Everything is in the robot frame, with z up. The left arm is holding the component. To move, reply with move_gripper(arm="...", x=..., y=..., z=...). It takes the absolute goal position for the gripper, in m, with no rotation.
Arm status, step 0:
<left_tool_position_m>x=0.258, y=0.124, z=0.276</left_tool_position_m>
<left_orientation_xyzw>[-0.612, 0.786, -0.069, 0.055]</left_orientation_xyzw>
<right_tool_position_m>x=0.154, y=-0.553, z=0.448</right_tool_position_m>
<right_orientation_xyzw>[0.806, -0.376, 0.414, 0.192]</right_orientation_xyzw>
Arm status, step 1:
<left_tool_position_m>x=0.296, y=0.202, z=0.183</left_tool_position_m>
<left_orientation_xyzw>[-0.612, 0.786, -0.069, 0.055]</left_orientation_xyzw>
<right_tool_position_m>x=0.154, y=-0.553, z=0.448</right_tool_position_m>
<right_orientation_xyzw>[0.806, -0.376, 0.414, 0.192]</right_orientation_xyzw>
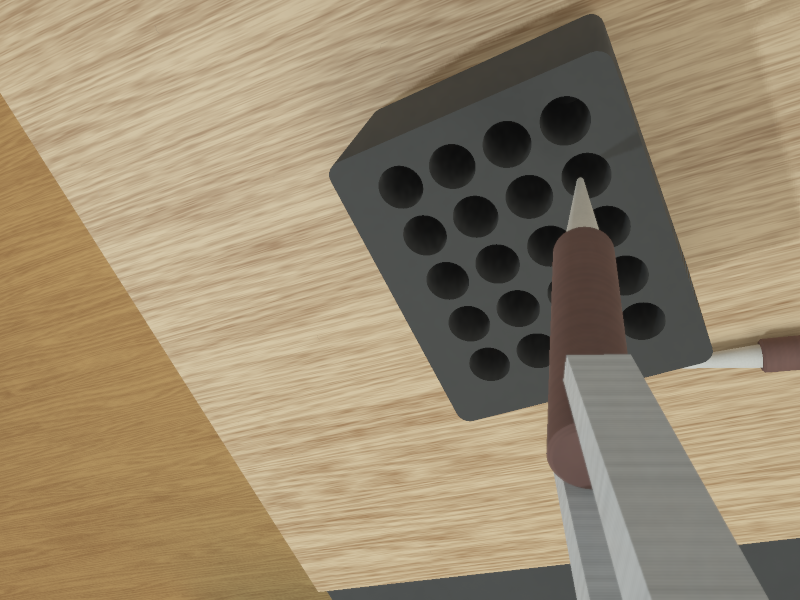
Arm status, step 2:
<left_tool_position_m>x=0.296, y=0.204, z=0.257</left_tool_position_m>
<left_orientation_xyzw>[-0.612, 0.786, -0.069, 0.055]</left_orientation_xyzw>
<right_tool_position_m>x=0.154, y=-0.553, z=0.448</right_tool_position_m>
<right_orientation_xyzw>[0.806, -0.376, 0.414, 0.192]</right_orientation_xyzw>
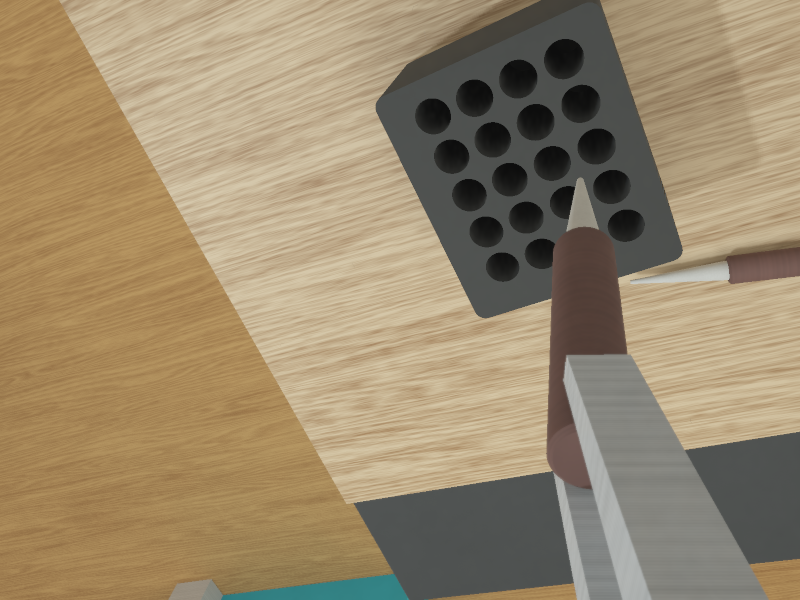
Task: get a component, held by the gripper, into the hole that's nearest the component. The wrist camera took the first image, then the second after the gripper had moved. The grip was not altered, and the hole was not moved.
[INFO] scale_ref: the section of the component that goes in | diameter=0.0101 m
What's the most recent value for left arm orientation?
[-0.612, 0.786, -0.069, 0.055]
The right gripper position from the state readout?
x=0.154, y=-0.553, z=0.448
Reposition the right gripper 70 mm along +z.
move_gripper(arm="right", x=0.154, y=-0.553, z=0.518)
